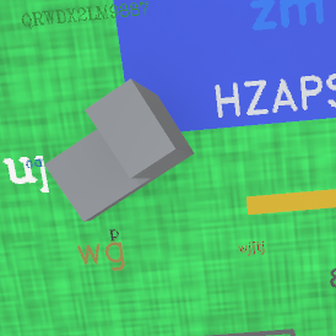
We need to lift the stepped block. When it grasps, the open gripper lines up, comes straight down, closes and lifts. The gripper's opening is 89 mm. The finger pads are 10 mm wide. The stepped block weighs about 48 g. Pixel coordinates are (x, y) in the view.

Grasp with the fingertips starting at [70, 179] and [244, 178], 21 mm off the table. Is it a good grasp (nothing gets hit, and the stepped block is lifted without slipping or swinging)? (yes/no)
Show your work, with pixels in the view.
Way in: clear.
The fingers overlap it by 20 mm from their tips.
They only catch its edge, so the first finger pushes it aside.
Answer: no
